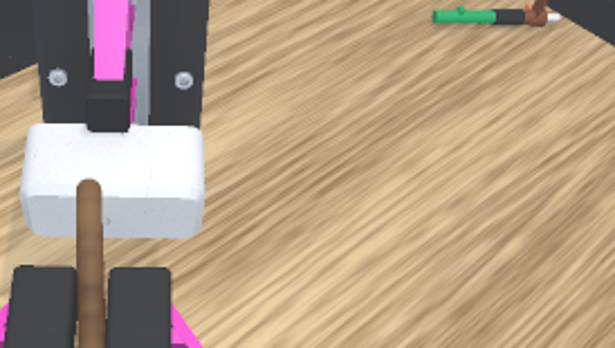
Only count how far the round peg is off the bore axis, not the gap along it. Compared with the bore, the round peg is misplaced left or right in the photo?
Left
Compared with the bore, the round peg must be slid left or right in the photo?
Right
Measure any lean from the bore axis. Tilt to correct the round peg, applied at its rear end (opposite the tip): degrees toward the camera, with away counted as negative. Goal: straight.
5°
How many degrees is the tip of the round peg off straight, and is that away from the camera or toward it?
5°, toward the camera
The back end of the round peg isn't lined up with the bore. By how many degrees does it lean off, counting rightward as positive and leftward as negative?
+5°
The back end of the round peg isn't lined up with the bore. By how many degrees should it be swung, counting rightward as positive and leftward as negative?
-5°
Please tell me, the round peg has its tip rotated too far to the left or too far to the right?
Too far to the left.
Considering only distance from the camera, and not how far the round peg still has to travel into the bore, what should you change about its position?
Move it farther from the camera
